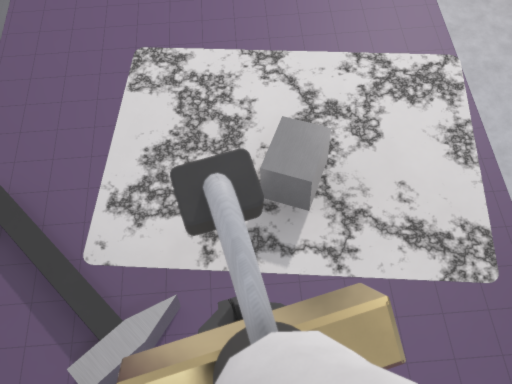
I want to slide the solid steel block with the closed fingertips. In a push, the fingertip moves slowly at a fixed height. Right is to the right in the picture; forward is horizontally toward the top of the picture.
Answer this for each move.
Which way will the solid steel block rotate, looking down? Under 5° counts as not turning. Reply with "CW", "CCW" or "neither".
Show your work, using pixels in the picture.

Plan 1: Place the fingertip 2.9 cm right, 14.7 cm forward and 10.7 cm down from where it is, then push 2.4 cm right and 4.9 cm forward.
Center of mass: (295, 163)
Path: (269, 220) to (290, 183)
The line of the push goes through the center of mass.
That leaves almost no lever to turn it.
Answer: neither
